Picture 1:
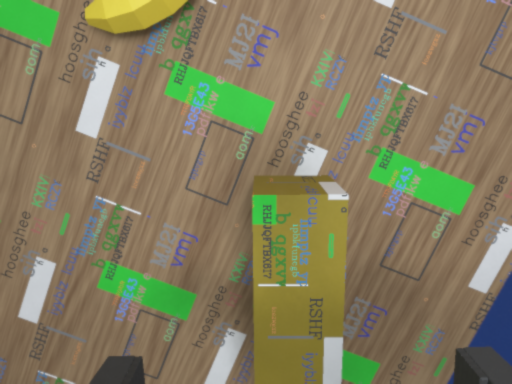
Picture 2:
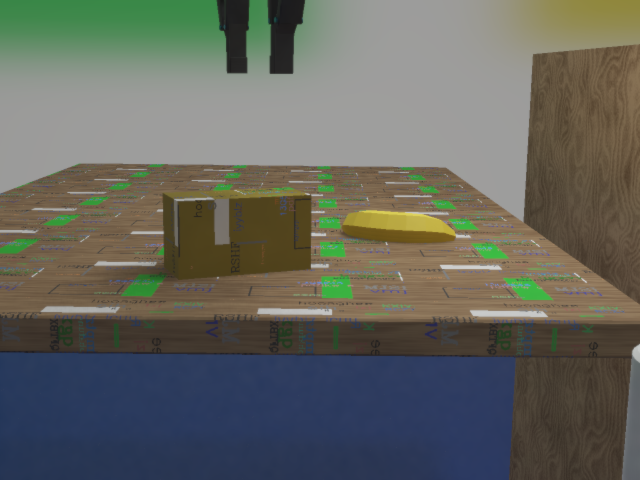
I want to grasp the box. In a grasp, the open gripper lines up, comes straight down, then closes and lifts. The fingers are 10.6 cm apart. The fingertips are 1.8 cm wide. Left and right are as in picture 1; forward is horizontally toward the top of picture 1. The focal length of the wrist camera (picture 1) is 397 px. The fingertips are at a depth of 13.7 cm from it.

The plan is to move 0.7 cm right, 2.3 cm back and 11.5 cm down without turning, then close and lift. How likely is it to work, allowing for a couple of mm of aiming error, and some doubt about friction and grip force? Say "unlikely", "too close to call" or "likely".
likely

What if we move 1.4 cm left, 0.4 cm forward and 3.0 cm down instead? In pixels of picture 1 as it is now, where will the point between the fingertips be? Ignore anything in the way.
[258, 318]
